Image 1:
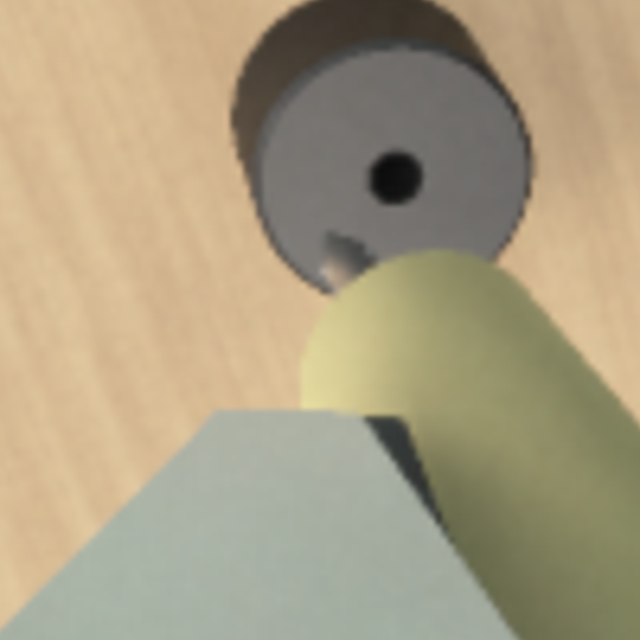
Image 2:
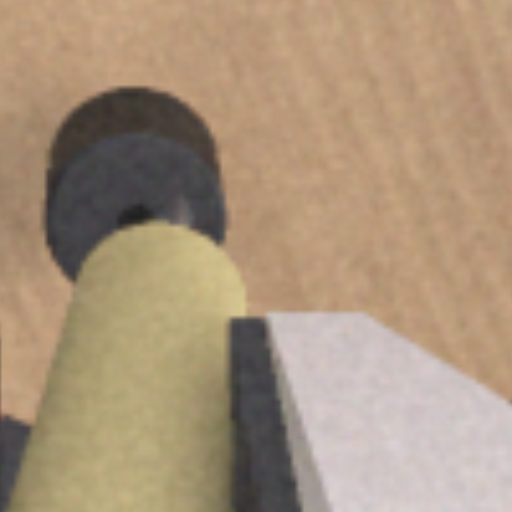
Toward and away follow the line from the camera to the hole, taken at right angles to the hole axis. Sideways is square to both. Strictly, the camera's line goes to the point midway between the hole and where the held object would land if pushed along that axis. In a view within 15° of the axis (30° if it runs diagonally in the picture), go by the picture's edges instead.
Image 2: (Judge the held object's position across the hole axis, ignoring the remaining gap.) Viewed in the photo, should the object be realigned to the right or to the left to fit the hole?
Left

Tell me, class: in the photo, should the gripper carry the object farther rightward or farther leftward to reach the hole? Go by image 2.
It should carry it farther leftward.

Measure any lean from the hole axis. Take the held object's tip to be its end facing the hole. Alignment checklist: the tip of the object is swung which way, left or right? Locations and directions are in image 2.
right

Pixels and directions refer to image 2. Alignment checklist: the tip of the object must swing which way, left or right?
left

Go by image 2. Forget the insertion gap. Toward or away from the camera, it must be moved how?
Away from the camera

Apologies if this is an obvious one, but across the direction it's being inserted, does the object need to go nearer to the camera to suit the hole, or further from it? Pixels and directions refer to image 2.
further
